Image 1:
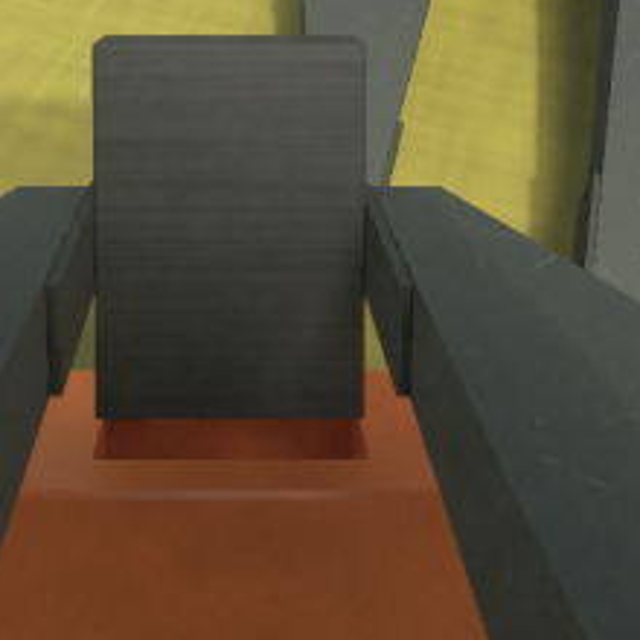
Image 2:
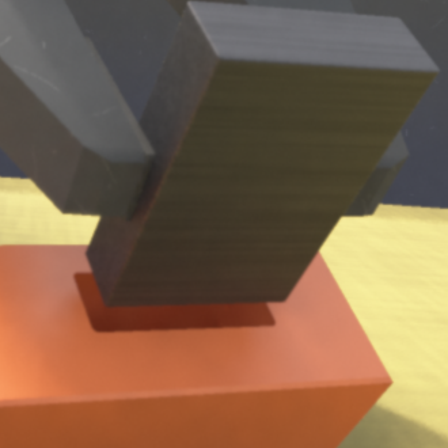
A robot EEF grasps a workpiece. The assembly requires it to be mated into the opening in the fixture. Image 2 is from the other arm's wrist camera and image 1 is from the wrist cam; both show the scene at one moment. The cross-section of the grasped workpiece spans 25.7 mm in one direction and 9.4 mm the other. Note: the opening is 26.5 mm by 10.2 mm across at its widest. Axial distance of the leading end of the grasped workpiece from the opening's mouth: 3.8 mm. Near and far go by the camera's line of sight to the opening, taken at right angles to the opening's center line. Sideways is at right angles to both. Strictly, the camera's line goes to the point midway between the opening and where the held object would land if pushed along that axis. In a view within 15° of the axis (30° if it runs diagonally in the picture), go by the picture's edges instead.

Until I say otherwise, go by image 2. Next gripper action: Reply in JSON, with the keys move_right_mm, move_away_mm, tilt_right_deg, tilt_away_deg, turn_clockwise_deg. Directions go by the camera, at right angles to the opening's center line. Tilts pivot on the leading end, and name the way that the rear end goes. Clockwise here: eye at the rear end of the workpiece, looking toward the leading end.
{"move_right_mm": 0.1, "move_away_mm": -0.3, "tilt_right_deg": 0, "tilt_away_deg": 0, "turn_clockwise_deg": 0}
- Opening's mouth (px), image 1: [230, 433]
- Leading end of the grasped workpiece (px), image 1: [229, 397]
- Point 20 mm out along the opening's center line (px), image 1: [230, 236]
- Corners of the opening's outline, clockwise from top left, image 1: [105, 409], [356, 409], [370, 460], [91, 460]
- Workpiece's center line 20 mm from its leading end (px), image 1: [229, 199]
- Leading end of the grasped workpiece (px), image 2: [186, 277]
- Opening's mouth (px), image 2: [175, 299]
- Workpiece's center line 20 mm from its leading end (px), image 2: [251, 157]
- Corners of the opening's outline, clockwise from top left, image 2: [71, 272], [249, 269], [278, 326], [93, 333]
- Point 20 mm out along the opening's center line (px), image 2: [237, 184]
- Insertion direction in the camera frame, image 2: [-0.22, 0.62, 0.76]
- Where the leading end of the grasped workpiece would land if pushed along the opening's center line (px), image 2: [175, 297]
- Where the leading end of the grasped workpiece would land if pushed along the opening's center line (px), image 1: [229, 435]
